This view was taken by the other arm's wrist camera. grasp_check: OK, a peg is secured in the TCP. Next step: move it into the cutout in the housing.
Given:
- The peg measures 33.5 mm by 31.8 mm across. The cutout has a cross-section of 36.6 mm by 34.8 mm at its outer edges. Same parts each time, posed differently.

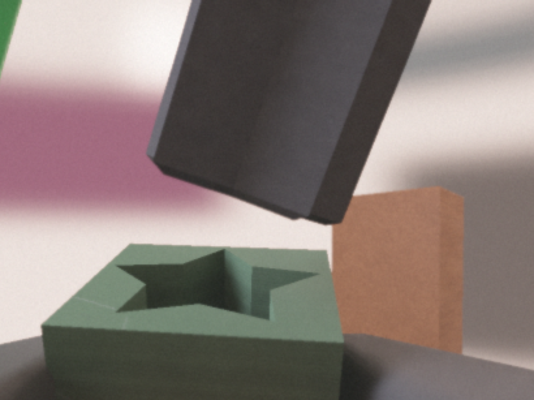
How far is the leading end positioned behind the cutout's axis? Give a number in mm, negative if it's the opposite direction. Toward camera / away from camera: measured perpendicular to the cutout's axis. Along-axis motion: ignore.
-2.2
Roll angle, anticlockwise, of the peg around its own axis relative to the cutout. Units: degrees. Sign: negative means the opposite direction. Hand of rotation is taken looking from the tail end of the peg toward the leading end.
-0.9
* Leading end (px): (236, 195)
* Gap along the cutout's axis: 14.2 mm

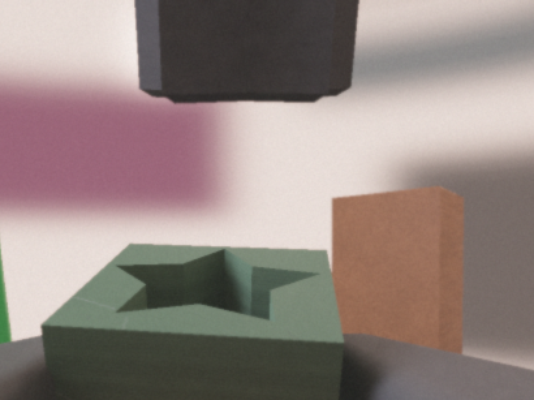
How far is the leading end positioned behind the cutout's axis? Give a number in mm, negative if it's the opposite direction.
2.7
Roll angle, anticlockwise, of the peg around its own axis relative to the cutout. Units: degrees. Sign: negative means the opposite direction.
5.5
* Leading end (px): (243, 98)
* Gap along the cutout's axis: 27.9 mm

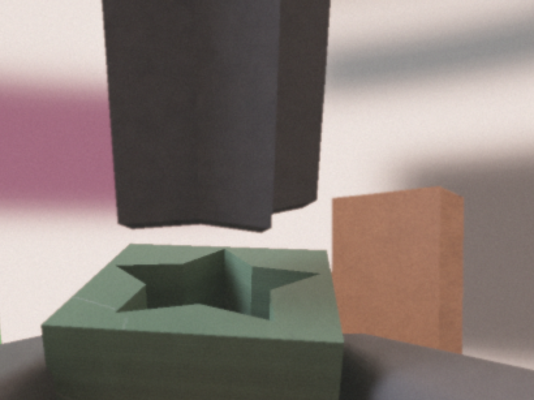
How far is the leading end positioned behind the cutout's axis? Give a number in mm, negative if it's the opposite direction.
0.0
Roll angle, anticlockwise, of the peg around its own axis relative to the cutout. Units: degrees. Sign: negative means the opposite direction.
0.0
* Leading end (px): (209, 212)
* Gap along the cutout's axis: 11.3 mm

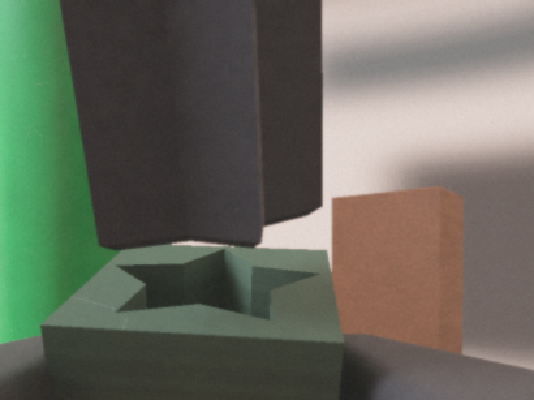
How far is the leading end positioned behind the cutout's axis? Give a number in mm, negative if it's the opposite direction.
-6.5
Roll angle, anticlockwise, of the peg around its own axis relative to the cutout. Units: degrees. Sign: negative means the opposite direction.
-4.0
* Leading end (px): (204, 226)
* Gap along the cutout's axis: 10.6 mm

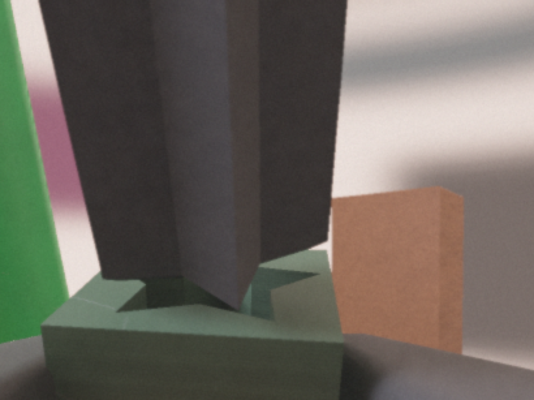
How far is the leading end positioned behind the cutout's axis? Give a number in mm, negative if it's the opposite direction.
-3.7
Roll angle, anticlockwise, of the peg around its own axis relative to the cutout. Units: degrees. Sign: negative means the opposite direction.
-16.3
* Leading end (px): (211, 248)
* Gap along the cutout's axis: 6.6 mm

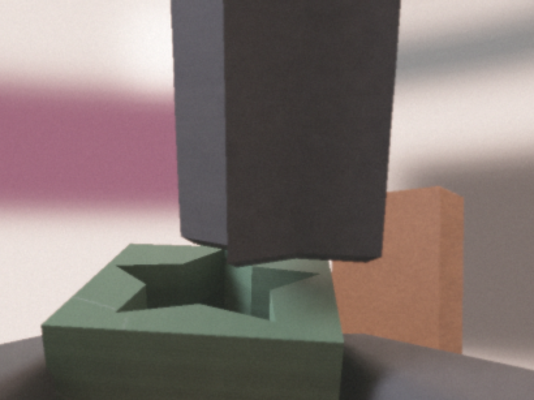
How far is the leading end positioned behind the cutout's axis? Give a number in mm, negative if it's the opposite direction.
-0.1
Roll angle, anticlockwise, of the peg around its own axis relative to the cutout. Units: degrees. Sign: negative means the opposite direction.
11.4
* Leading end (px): (285, 246)
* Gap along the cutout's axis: 5.9 mm

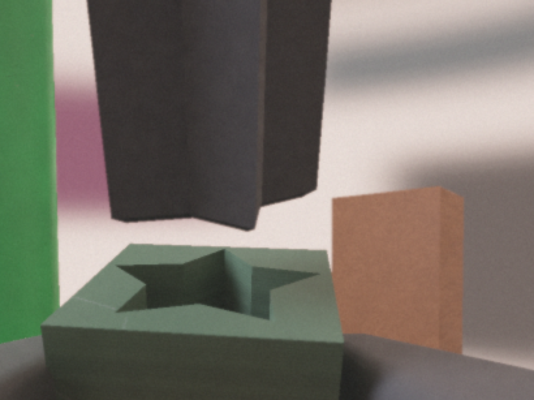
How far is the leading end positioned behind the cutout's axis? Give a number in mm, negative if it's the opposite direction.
2.5
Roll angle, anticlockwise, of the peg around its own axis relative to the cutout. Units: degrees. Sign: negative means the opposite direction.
-6.2
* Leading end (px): (207, 201)
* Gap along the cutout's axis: 12.6 mm

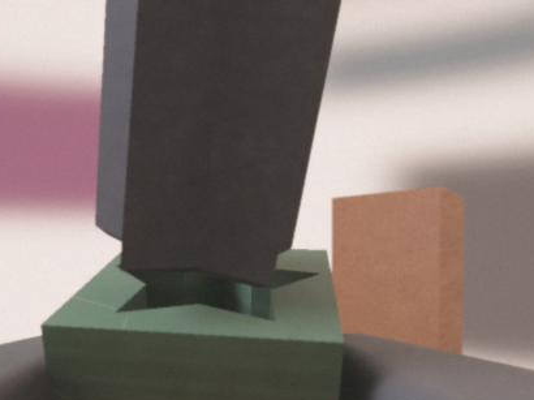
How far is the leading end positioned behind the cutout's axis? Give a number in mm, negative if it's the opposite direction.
-0.9
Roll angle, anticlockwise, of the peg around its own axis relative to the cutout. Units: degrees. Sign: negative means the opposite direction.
11.0
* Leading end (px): (194, 253)
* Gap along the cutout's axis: 4.8 mm
